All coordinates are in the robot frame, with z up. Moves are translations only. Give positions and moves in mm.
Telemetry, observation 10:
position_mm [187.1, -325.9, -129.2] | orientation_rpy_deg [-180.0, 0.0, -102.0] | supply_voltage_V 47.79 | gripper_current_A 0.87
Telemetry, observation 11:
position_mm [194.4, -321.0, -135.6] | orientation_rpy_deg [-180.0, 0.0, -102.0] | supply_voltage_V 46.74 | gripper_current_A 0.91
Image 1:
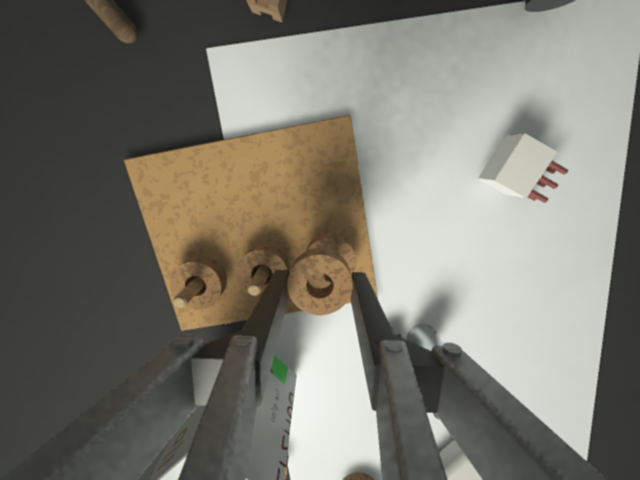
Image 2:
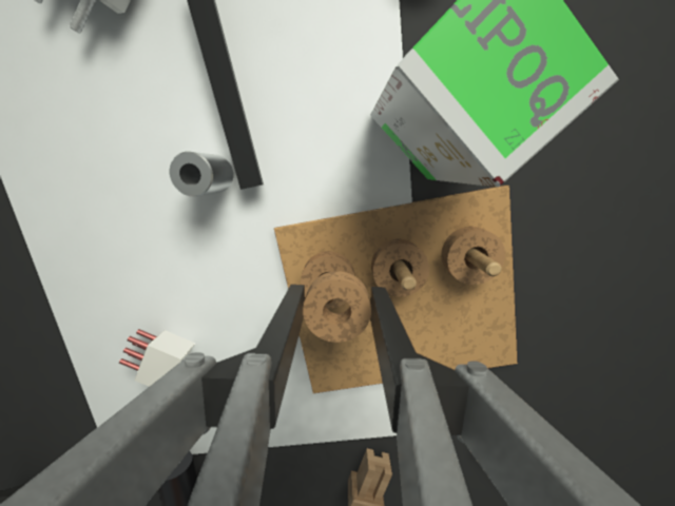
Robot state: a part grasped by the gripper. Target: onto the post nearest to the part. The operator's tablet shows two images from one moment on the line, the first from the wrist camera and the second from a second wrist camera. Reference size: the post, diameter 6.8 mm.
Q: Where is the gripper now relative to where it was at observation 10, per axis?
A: [7.3, 4.9, -6.4]
